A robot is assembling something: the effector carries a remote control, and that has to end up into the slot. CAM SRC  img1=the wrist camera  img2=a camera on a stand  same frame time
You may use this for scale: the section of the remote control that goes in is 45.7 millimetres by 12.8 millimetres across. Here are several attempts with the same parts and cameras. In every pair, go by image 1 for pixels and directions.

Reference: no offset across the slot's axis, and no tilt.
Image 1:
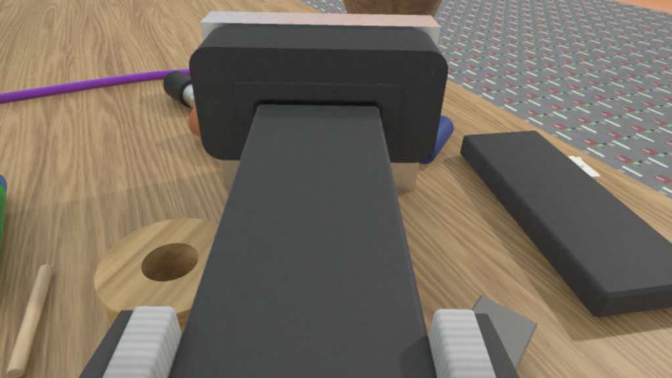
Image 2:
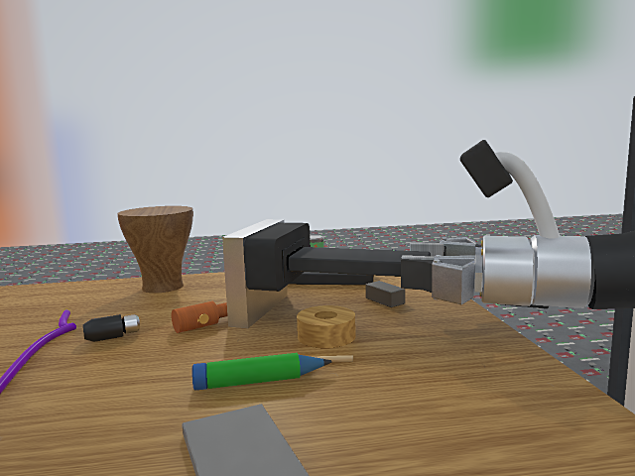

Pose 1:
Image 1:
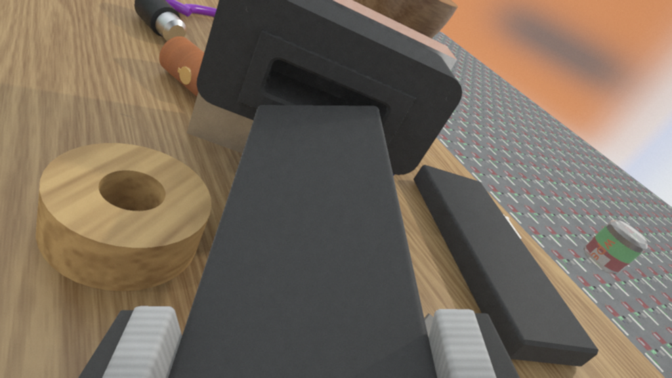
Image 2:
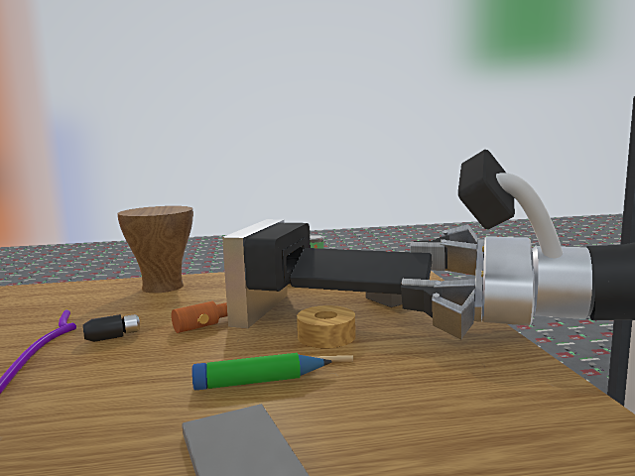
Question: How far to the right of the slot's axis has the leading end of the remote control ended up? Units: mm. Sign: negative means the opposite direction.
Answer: -3.1

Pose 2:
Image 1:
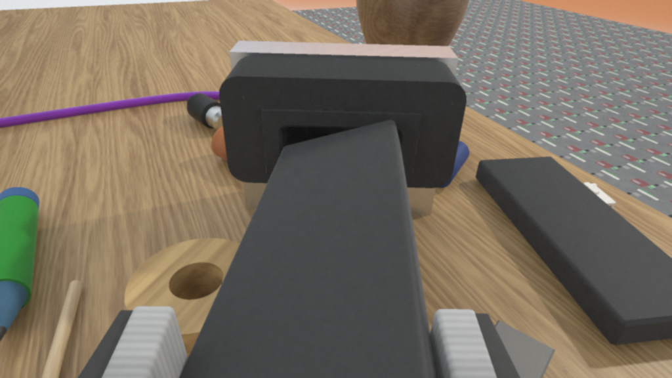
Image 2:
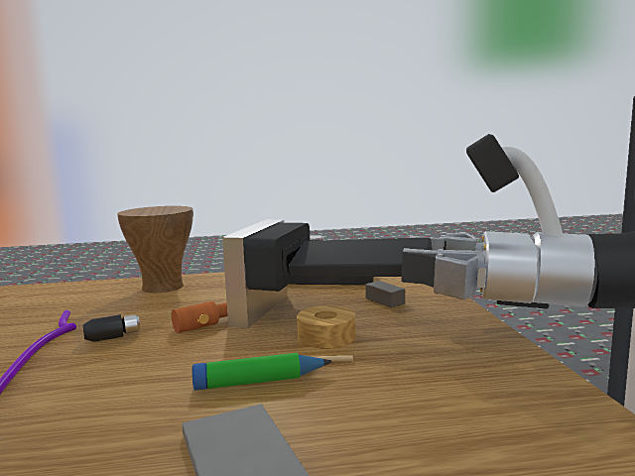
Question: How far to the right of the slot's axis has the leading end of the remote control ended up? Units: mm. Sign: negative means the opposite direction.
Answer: 0.4

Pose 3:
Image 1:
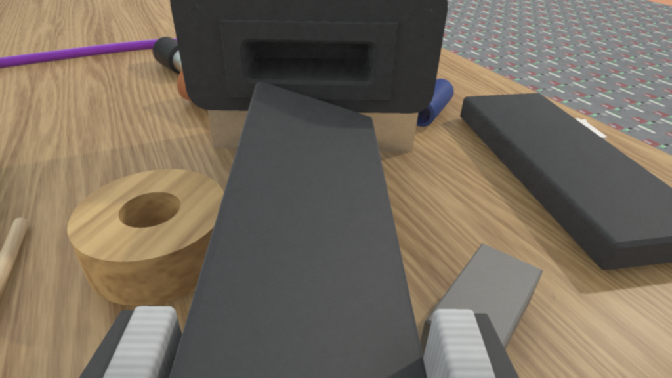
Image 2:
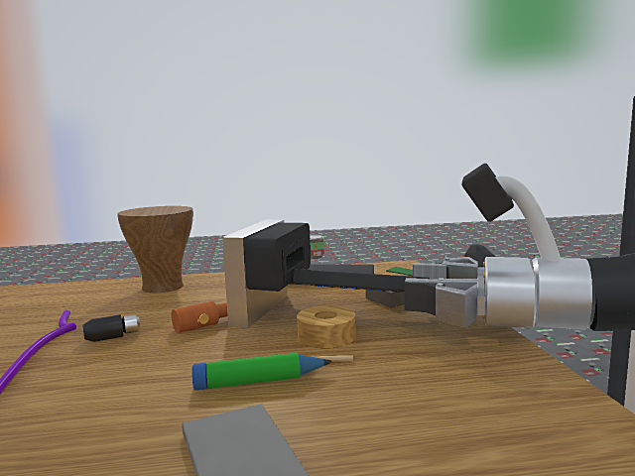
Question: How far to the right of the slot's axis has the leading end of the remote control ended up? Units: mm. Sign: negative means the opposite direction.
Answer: 2.8

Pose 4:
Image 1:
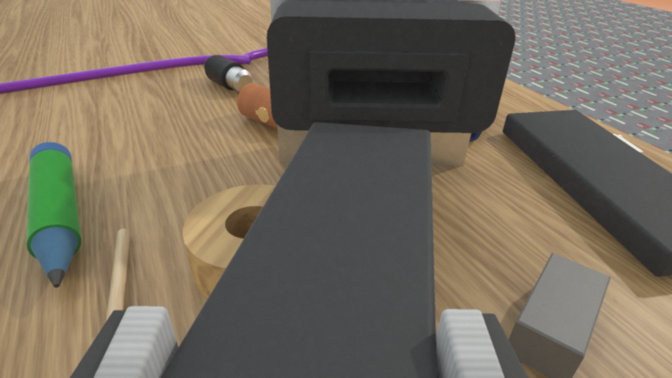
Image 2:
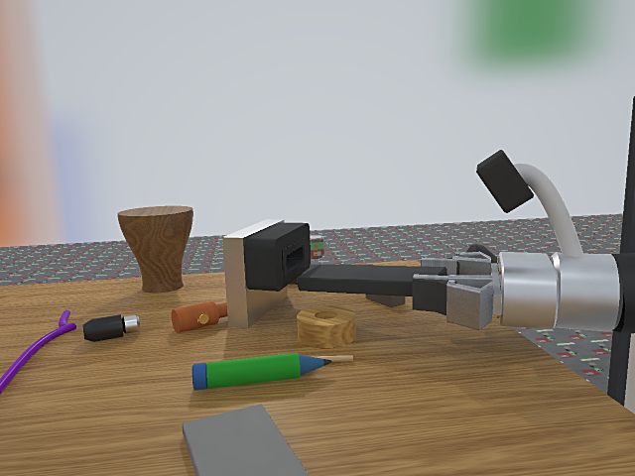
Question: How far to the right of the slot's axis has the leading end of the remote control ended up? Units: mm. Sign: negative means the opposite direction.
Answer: -10.5
